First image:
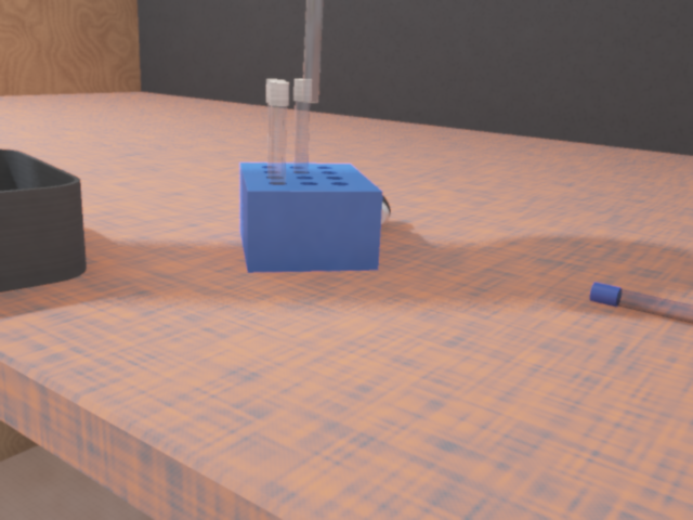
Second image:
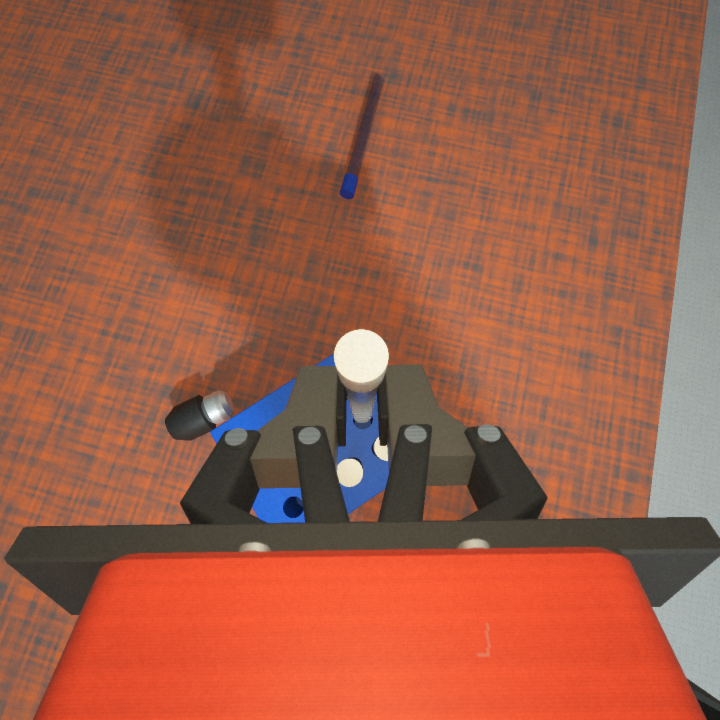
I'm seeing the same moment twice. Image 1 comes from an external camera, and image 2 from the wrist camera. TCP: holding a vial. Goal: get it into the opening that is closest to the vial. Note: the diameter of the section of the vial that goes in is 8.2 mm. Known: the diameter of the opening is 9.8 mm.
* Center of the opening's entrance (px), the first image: [309, 183]
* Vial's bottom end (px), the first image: [310, 102]
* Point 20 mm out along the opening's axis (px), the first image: [310, 145]
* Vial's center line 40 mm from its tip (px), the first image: [314, 20]
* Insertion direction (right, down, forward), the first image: [-0.04, 0.96, 0.29]
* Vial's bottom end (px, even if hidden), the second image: [362, 413]
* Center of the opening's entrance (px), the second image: [362, 419]
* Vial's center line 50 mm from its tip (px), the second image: [361, 393]
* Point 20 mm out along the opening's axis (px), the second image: [362, 415]
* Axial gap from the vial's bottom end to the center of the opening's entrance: 42.2 mm
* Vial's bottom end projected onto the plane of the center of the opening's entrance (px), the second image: [362, 420]
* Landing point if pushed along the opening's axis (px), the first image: [308, 183]
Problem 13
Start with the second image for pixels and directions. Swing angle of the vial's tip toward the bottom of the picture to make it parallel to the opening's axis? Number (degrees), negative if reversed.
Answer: -1
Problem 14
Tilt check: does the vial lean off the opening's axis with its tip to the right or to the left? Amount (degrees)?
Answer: 0°
